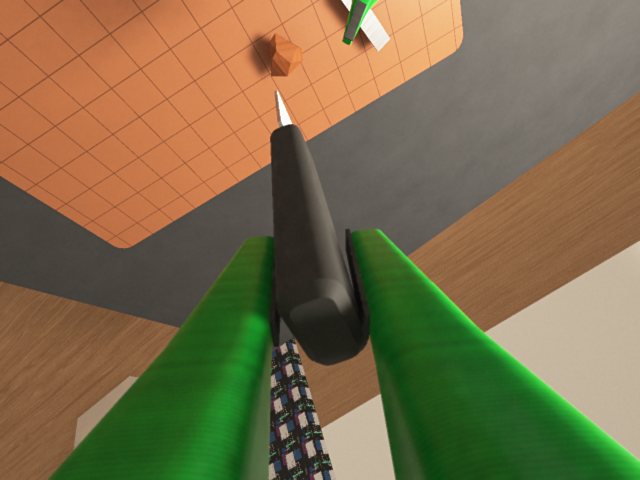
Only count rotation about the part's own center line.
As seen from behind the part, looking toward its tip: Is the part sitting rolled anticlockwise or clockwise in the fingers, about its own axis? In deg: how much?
19° anticlockwise
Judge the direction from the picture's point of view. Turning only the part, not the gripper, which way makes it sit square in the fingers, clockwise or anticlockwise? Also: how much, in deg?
19° clockwise
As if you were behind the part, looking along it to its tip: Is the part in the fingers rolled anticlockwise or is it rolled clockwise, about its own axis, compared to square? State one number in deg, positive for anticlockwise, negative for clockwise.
19
